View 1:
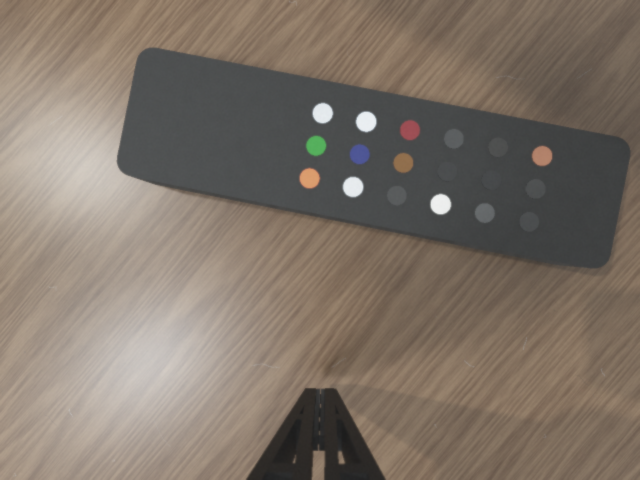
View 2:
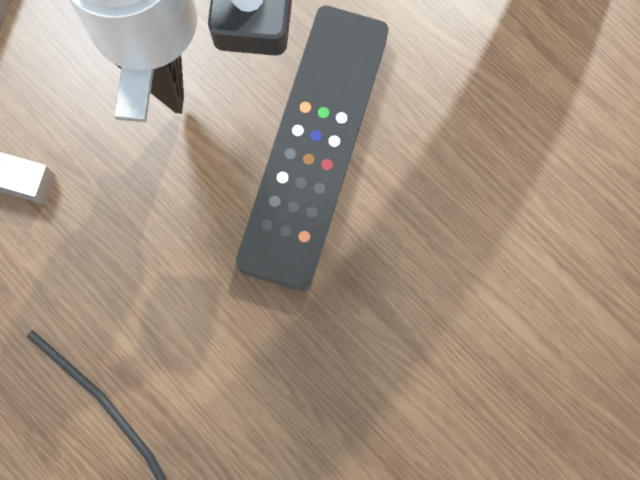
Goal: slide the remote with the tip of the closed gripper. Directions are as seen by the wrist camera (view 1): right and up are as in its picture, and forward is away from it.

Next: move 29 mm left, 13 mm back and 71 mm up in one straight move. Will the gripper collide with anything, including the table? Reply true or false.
false

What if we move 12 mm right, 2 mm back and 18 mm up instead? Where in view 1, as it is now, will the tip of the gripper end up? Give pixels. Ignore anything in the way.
(352, 347)
